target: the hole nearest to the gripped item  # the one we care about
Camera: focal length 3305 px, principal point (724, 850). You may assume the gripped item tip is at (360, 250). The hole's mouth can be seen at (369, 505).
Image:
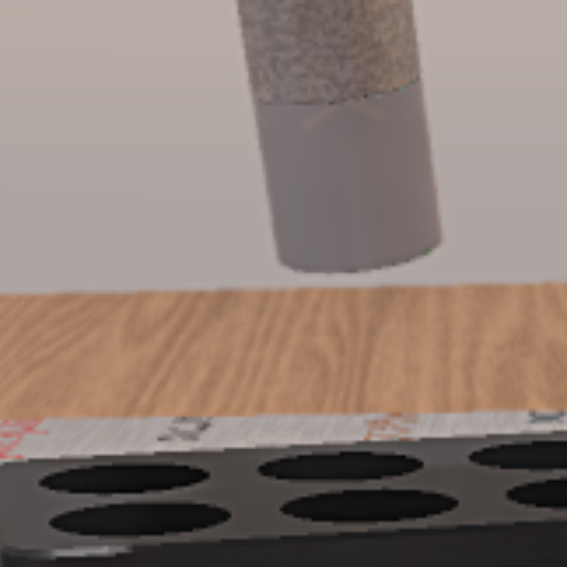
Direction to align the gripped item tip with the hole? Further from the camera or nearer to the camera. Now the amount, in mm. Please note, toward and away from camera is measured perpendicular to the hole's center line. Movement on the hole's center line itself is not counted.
Can't tell exactly from this view: probably between 6.0 mm nearer and 4.0 mm further. I'd look again from closer, or from another side.
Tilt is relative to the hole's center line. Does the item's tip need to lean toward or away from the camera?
It needs to lean toward the camera.
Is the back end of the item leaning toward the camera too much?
Yes
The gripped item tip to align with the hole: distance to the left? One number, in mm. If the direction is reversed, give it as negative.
+0.3
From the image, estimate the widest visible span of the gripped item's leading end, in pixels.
168
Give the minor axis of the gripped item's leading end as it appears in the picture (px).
45
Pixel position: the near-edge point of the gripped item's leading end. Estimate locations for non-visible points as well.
(362, 273)
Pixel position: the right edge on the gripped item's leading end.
(443, 240)
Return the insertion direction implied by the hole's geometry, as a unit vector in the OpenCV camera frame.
[0.01, 0.96, 0.29]
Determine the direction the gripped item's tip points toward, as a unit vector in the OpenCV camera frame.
[0.09, 0.89, 0.44]
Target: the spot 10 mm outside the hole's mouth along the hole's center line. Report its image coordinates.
(366, 427)
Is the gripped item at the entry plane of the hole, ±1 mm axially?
no
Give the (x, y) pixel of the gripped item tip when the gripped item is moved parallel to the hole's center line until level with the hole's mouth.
(371, 503)
